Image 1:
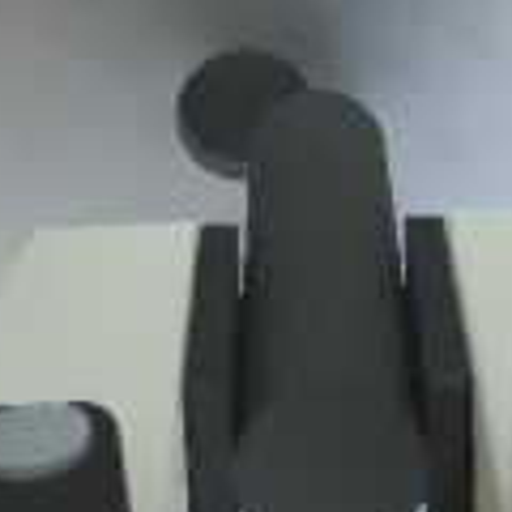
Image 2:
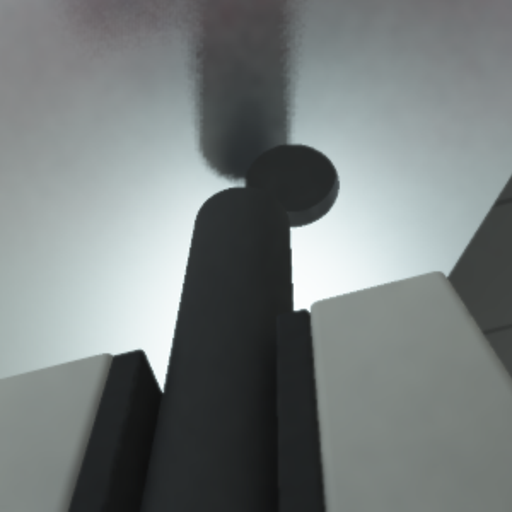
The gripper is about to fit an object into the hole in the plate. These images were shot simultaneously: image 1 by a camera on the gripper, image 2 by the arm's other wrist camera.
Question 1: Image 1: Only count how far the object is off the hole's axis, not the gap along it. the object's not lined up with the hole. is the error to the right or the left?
to the right
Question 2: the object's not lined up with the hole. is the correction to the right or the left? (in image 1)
to the left
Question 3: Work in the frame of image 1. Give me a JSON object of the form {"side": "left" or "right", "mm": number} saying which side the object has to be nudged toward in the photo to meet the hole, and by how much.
{"side": "left", "mm": 5}
